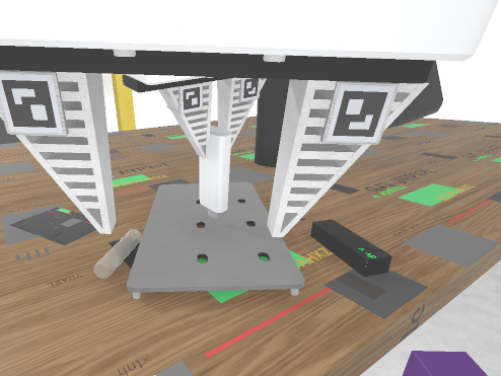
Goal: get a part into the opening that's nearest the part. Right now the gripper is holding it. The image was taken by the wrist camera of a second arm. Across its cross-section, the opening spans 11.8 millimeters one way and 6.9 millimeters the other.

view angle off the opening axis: 65°
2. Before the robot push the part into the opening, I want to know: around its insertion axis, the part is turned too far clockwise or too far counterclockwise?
Too far counterclockwise
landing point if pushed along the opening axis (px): x=213, y=224
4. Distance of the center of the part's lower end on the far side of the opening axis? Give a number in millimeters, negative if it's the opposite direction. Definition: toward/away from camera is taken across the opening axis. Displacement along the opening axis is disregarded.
0.8
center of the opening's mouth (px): x=200, y=224
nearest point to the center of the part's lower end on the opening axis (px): x=200, y=216
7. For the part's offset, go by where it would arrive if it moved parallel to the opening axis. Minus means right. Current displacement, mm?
-10.8 mm
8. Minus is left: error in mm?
10.8 mm
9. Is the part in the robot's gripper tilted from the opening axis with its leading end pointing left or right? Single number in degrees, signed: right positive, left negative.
-1
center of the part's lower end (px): x=213, y=215
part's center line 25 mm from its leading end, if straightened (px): x=213, y=188
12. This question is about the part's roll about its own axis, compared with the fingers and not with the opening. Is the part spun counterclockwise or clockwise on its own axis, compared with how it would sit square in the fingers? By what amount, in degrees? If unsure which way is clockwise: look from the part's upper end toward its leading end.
Can't tell exactly from this view: somewhere between 3° counterclockwise and 42° counterclockwise. A closer look or another angle would help.
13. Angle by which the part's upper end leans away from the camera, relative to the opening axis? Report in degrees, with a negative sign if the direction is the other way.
-11
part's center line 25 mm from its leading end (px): x=213, y=190
